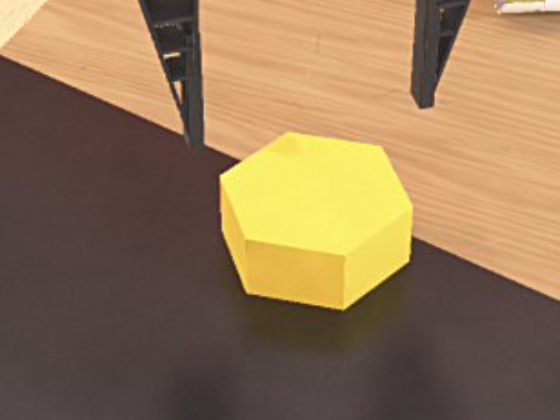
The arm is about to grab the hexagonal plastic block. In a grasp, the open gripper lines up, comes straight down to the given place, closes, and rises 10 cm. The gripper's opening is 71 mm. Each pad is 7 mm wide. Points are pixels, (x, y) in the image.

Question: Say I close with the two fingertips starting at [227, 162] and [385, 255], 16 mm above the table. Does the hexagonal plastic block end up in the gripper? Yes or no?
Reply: Yes
